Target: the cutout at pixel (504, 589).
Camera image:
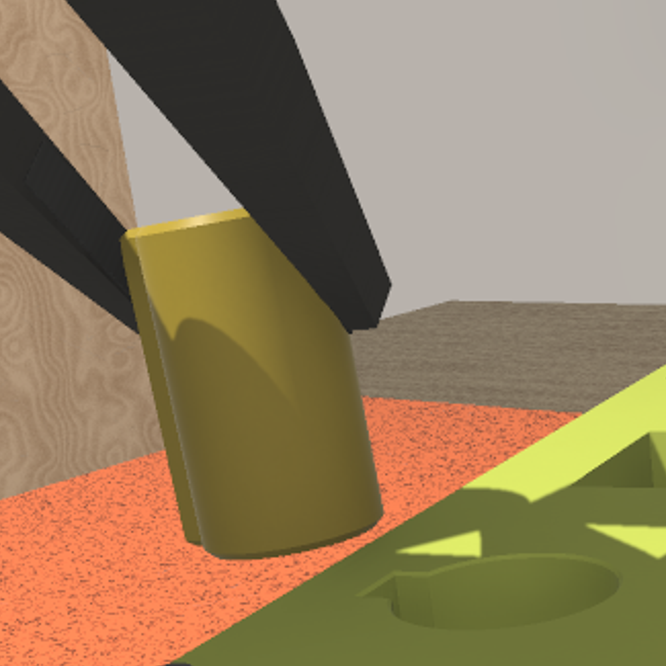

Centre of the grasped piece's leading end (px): (295, 537)
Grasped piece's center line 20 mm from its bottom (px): (267, 399)
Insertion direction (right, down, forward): [0.12, 0.94, 0.31]
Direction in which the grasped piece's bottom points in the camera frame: [0.18, 0.95, 0.24]
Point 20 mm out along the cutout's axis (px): (486, 434)
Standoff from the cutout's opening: 2 mm
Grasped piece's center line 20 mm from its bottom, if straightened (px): (274, 400)
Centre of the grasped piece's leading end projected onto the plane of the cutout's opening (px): (297, 548)
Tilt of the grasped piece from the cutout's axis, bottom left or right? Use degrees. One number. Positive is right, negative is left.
+3
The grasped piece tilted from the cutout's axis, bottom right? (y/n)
Yes
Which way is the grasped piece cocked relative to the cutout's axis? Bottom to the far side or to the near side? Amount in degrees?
Near side, 4 degrees
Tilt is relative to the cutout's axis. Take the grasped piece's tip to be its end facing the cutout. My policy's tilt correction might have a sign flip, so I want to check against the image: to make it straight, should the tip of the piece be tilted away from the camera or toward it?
The tip should be tilted away from the camera.
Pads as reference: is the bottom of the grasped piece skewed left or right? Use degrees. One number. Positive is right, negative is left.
+5
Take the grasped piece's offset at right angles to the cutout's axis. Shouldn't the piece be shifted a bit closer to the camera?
Yes
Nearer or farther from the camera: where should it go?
nearer
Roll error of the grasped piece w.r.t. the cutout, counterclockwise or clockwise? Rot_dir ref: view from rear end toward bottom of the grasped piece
Clockwise
